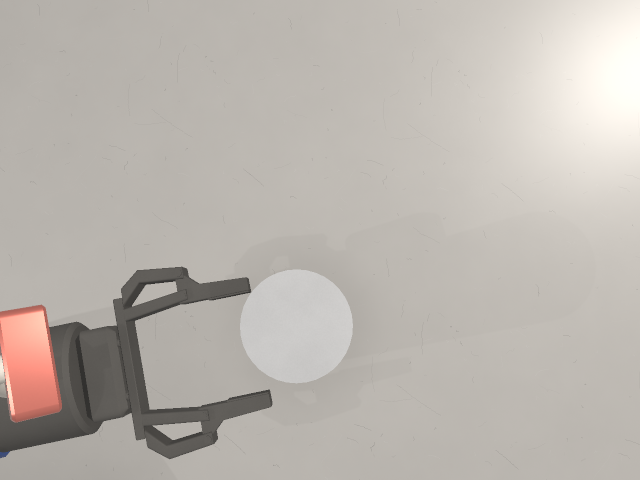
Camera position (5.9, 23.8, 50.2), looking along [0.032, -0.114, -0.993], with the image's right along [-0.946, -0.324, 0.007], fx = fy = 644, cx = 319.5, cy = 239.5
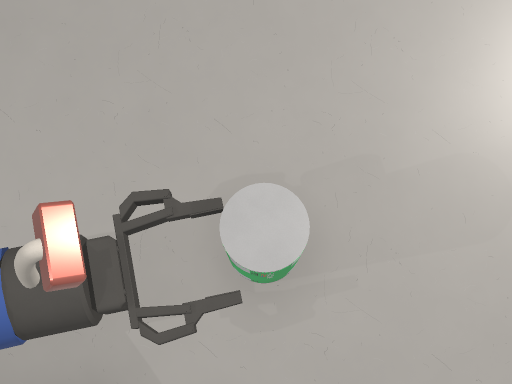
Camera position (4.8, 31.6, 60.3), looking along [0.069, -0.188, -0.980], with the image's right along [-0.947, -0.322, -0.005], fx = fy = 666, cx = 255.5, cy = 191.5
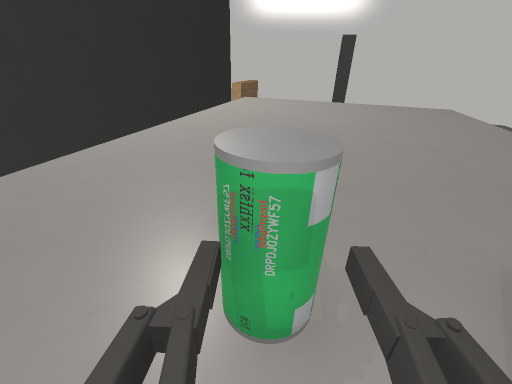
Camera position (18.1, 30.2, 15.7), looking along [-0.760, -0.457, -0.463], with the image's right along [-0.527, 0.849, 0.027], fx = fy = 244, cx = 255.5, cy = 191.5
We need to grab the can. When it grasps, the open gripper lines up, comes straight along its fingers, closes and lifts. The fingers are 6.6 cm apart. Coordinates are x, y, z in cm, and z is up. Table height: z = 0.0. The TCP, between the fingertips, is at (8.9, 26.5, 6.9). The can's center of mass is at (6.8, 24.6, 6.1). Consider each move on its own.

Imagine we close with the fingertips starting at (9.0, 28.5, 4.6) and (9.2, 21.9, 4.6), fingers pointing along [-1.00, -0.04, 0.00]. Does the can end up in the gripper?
No.

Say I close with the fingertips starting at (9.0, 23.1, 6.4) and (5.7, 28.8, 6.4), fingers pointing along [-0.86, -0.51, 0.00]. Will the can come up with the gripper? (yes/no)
no

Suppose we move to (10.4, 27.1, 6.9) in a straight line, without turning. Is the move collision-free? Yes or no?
Yes
